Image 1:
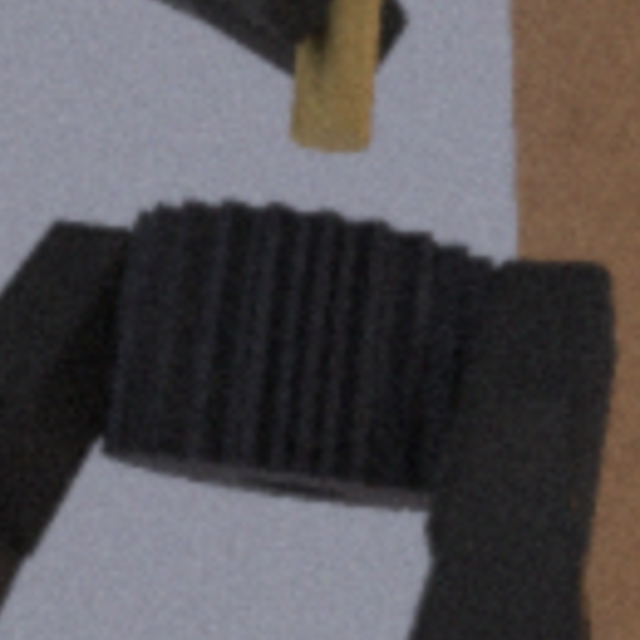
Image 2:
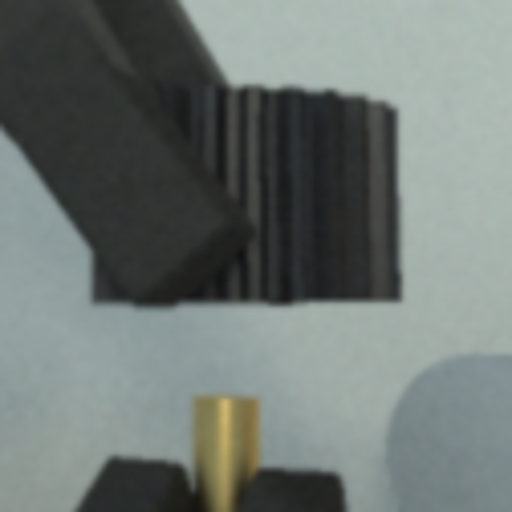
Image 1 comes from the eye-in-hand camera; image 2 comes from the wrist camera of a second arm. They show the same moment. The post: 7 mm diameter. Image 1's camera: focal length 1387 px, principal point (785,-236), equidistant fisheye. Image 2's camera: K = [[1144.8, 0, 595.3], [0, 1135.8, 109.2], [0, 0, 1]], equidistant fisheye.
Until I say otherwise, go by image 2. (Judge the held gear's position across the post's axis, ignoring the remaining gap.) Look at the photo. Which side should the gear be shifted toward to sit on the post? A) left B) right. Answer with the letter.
A
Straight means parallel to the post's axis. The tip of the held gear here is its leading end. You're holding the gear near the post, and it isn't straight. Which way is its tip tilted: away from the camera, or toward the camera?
away
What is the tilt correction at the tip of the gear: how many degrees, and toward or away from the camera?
2° toward the camera
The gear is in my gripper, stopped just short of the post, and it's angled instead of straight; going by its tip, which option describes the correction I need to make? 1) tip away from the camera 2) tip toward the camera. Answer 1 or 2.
2
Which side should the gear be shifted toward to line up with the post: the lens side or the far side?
the far side
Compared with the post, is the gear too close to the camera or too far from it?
Too close
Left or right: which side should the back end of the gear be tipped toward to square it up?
Right
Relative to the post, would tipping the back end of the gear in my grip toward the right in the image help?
Yes
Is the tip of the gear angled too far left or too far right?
Too far right
